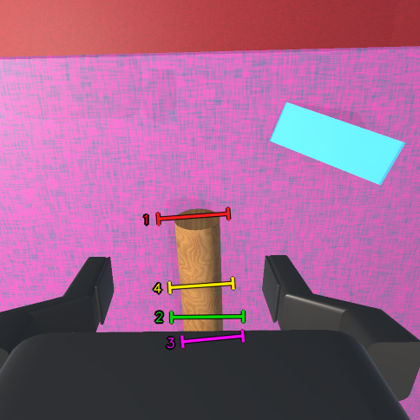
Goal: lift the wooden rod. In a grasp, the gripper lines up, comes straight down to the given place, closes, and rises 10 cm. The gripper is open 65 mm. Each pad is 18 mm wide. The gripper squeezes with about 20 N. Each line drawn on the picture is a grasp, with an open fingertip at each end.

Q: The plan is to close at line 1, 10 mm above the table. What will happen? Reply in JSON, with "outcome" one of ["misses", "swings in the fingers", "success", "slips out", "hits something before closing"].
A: {"outcome": "success"}
